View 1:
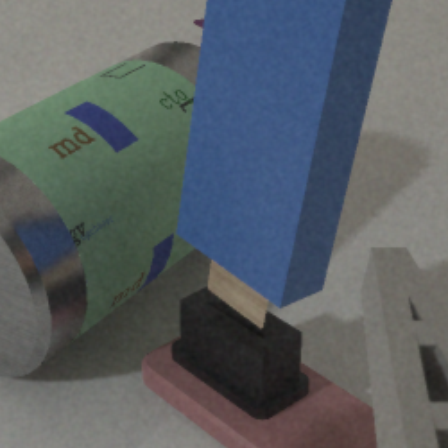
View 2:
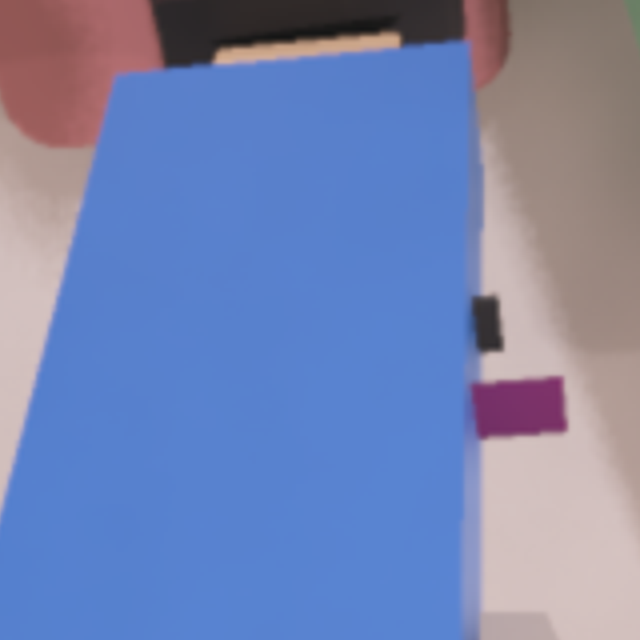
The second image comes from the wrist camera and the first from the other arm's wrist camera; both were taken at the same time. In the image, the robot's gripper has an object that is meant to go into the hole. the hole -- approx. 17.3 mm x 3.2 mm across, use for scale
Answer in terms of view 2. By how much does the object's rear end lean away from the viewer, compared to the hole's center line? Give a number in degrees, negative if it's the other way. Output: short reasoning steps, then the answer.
Tip at (311, 56)
50 mm back along its center line: (265, 414)
If it were straight, that would be at (321, 348)
The difference has a component of 67.9 px away from the viewer
At about 12.52 px/mm, that's 67.9 / 12.52 = 5.4 mm
Its rear end leans asin(5.4 / 50) = 6° that way, so its tip points toward the viewer
=> +6

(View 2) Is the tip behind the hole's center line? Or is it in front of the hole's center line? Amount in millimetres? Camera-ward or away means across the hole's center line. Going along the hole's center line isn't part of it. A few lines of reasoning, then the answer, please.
View 2: tip at (311, 56), hole at (308, 45)
View 1: tip at (239, 306), hole at (239, 316)
Let g be the gap along the axis, d the offset away from view 2's camera, and s the offset to the right in view 2
s ≈ 0.2 mm
In view 2 it looks 0.9 mm out along the axis: 0.37 g + 0.93 d = 0.9
In view 1 it looks 2.0 mm out along the axis: 0.81 g + 0.34 d + 0.47 s = 2.0
Solving: g = 2.3 mm, d = 0.0 mm
=> 0.0 mm

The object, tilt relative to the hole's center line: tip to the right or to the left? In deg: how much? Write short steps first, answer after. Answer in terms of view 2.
Tip at (311, 56)
50 mm back along its center line: (265, 414)
If it were straight, that would be at (321, 348)
The difference has a component of 58.7 px to the left
At about 14.49 px/mm, that's 58.7 / 14.49 = 4.1 mm
Its rear end leans asin(4.1 / 50) = 5° that way, so its tip points to the right
=> right, 5°
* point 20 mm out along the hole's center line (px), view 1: (240, 230)
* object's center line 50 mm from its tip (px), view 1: (282, 69)
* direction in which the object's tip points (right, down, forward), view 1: [-0.12, 0.81, 0.57]
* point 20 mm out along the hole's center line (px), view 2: (311, 142)
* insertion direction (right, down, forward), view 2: [-0.08, -0.67, 0.74]
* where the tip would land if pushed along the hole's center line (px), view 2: (310, 45)
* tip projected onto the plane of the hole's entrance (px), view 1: (239, 316)
